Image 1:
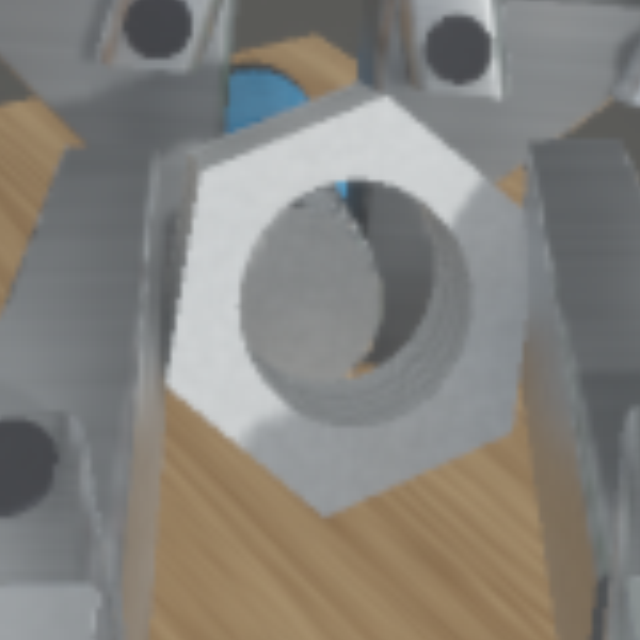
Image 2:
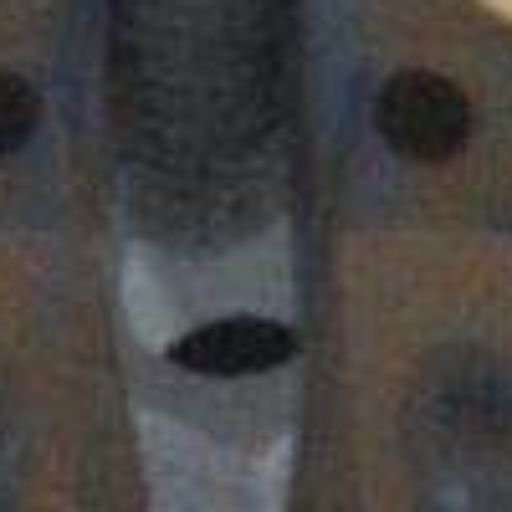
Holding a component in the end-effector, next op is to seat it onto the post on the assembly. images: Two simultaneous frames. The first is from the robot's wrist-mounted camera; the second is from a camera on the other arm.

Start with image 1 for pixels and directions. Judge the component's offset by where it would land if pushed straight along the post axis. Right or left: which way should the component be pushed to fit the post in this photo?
It should be pushed to the left.
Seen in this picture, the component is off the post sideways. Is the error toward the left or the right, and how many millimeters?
Toward the right, 2.1 mm
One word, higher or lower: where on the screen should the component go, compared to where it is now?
lower
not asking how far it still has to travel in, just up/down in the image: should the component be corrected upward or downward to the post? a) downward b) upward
a
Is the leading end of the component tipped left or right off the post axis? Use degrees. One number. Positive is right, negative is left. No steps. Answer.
-4
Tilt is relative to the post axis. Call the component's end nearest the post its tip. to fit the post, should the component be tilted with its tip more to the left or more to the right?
right
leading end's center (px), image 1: x=329, y=268
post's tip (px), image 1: x=291, y=303
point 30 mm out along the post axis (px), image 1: x=323, y=439
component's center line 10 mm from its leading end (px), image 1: x=355, y=301
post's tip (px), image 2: x=196, y=180
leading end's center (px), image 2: x=229, y=279
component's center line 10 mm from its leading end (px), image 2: x=243, y=405
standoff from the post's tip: 4.4 mm
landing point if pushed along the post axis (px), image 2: x=229, y=222
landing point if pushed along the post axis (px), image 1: x=324, y=254
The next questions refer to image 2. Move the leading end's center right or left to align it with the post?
left
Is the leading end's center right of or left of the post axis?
right
